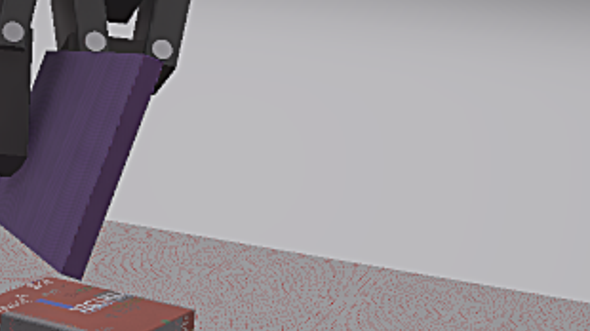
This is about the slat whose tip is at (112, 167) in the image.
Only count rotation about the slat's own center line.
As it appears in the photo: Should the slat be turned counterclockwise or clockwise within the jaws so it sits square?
Counterclockwise

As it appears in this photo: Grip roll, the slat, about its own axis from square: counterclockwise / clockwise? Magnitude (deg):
15 deg clockwise

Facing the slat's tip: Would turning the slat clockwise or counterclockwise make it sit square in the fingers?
Counterclockwise
